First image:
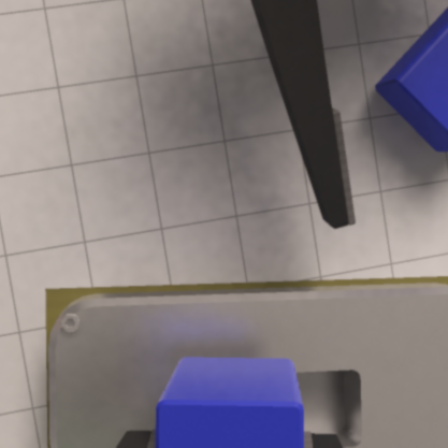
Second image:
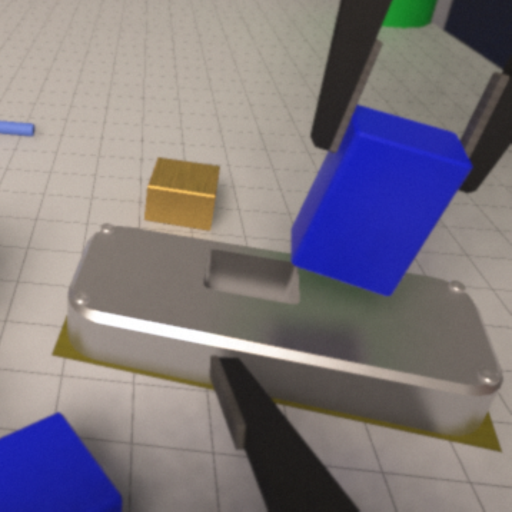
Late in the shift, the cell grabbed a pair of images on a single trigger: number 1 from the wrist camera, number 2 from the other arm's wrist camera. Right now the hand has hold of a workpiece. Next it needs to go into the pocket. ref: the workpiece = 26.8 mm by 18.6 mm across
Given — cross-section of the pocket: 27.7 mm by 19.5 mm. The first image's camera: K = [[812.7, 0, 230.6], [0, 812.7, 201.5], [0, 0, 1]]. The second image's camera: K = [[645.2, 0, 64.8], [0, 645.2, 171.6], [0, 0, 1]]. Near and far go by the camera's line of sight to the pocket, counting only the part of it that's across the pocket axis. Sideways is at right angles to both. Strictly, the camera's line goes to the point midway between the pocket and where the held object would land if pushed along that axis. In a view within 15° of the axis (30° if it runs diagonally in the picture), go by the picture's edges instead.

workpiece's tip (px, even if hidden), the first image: (235, 397)
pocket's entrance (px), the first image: (308, 410)
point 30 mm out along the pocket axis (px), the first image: (341, 440)
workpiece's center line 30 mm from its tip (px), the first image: (231, 434)
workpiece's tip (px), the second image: (337, 262)
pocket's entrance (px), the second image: (251, 275)
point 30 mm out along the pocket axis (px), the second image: (268, 193)
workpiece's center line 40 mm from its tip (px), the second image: (405, 138)
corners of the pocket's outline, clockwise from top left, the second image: (208, 248), (298, 263), (299, 305), (202, 287)
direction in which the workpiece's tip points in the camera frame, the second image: [-0.19, 0.82, 0.54]
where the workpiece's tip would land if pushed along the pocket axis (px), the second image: (325, 304)
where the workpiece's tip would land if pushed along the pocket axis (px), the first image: (226, 384)
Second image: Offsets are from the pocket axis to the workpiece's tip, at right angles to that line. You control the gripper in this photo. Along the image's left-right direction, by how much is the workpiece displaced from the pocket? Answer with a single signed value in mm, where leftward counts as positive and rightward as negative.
-22 mm
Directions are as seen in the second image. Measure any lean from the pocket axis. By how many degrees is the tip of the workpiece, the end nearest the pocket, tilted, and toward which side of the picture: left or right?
10.0° to the left
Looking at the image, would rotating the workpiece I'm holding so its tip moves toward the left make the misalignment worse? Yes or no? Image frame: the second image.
Yes
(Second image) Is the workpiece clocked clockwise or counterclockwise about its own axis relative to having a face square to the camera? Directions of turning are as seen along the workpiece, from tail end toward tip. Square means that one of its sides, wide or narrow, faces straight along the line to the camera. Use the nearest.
counterclockwise
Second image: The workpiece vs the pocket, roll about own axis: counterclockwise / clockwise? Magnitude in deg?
clockwise, 1.5°
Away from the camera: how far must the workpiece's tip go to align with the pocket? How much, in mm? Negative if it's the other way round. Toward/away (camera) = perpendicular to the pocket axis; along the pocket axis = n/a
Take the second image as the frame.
4
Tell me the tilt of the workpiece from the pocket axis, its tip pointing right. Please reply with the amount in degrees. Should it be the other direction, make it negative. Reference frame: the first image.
10.4
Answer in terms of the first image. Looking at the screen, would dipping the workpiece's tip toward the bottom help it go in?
Yes
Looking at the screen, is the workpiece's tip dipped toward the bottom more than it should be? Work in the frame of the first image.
No
